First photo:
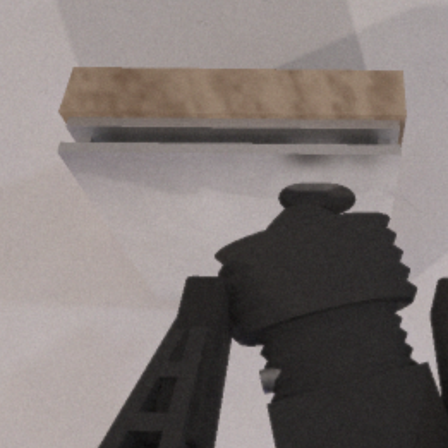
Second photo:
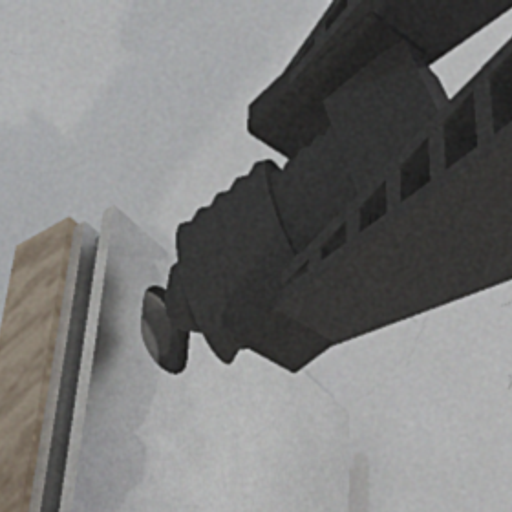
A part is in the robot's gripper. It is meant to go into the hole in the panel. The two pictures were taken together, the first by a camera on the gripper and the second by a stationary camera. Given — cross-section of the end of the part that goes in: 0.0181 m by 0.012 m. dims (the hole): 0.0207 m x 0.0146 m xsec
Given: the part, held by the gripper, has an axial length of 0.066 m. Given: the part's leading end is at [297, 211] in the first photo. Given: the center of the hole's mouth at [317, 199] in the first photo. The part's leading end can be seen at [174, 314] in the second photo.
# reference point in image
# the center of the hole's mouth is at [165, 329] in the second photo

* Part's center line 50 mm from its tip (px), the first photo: [352, 405]
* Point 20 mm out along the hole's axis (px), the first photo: [315, 265]
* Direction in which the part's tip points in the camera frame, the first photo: [-0.26, -0.83, 0.49]
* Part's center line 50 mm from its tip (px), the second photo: [372, 157]
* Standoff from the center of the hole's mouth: 8.2 mm
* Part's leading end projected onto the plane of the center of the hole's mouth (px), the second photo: [143, 330]
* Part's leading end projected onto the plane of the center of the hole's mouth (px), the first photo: [298, 185]
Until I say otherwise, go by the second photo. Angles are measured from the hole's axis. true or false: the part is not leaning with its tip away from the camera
true
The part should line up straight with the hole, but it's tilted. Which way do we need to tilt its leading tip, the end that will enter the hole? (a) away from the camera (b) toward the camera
a
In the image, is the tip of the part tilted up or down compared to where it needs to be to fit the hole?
down
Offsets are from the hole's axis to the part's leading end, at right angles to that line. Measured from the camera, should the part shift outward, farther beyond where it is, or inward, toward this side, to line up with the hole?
Outward
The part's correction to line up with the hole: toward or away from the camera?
Away
